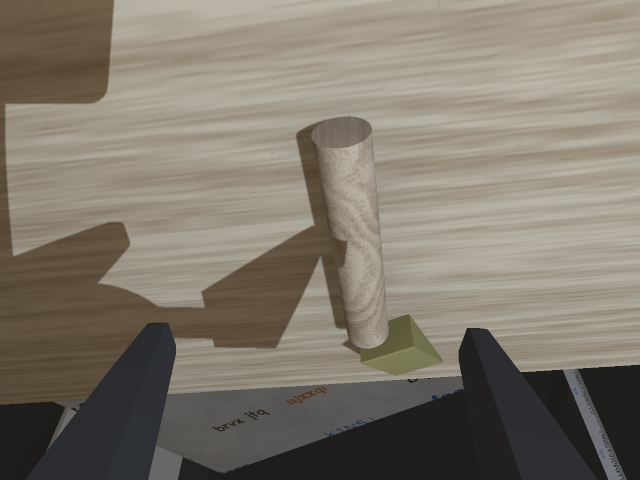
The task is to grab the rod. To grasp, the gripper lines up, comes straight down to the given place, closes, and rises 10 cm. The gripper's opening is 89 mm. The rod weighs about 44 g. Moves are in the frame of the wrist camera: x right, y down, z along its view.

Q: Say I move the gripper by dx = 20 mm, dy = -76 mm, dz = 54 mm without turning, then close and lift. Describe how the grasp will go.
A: It's held firmly, and lifts cleanly.

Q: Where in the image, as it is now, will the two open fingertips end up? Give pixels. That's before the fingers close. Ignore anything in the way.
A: [260, 128] and [472, 132]
